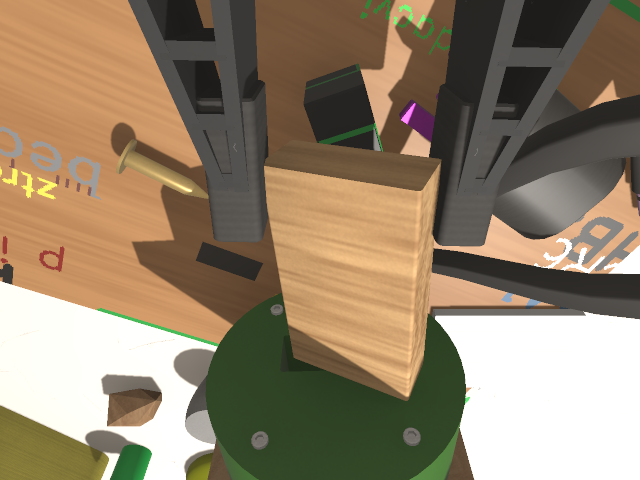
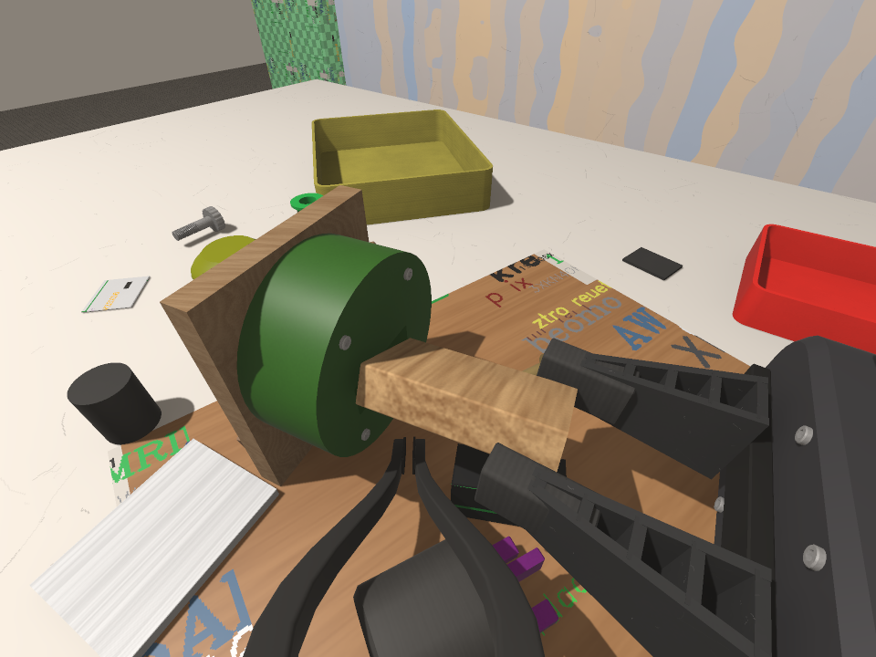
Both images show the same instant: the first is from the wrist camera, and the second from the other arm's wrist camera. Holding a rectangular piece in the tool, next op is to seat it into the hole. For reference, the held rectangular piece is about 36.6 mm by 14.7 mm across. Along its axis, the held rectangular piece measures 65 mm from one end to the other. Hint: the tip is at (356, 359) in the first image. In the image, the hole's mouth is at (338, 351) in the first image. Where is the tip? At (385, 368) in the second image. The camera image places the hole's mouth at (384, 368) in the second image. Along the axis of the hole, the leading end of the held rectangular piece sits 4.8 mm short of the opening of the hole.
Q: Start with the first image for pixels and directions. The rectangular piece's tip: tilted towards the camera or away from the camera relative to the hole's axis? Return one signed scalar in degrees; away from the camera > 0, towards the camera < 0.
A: 1
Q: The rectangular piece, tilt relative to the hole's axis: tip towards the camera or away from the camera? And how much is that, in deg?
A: 1° away
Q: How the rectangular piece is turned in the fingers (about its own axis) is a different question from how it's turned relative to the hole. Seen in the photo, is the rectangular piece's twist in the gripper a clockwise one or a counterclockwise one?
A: It's a clockwise twist.
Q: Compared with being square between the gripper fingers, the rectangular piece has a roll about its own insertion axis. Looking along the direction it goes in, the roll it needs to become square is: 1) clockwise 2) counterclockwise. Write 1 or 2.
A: 2
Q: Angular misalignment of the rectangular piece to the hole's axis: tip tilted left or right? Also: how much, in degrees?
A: 1° right
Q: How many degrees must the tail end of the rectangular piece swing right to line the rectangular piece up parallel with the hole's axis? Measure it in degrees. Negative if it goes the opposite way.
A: 1
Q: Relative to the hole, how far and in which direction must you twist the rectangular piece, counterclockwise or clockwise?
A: Twist it 28° counterclockwise.
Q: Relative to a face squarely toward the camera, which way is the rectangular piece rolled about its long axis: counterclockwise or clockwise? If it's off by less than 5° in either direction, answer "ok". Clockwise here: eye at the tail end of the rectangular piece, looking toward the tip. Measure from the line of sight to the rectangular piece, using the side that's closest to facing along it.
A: Clockwise
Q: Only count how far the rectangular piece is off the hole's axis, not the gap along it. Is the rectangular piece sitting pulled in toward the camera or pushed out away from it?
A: Pulled in toward the camera, 7.4 mm.
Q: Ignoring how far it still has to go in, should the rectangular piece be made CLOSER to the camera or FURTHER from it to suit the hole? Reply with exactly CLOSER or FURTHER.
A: FURTHER
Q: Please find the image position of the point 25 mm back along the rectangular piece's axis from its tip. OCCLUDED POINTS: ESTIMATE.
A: (353, 298)
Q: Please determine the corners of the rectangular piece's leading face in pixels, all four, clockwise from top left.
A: (315, 324), (423, 361), (407, 401), (292, 357)
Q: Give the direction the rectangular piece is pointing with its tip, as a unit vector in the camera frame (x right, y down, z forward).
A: [0.08, 0.81, 0.57]
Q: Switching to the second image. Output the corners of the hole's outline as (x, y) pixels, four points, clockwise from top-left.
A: (406, 324), (408, 350), (359, 415), (354, 389)
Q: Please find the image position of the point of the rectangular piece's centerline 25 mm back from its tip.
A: (450, 389)
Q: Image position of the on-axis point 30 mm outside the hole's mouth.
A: (455, 394)
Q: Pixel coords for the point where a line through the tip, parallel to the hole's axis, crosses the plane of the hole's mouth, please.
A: (374, 363)
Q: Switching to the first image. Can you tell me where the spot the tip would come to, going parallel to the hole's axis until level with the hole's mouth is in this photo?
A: (356, 369)
